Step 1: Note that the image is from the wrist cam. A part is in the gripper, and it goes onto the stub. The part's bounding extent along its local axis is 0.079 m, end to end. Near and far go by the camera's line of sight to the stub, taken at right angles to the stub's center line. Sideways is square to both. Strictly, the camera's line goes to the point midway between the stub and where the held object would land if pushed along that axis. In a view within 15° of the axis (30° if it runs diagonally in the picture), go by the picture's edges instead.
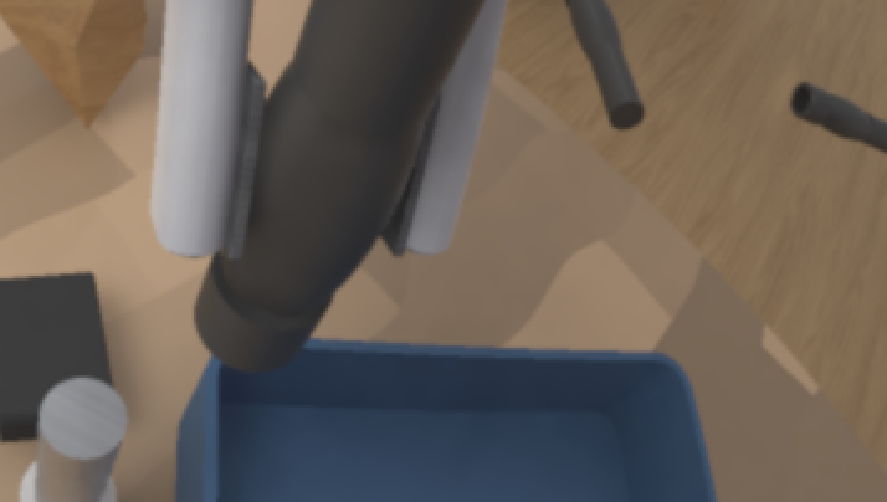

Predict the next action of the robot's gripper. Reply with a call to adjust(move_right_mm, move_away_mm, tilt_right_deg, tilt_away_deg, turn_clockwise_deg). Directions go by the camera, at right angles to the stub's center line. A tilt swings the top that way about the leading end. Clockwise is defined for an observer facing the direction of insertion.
adjust(-17.0, -20.7, 0, 0, 0)
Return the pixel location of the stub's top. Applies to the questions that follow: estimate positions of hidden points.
(83, 417)
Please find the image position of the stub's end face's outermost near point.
(66, 455)
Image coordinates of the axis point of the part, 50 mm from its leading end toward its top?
(368, 67)
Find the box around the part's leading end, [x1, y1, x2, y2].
[193, 269, 307, 373]
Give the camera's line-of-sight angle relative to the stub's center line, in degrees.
22°
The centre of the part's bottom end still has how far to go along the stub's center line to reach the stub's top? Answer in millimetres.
5.7 mm
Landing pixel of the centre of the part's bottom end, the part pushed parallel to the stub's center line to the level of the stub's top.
(242, 337)
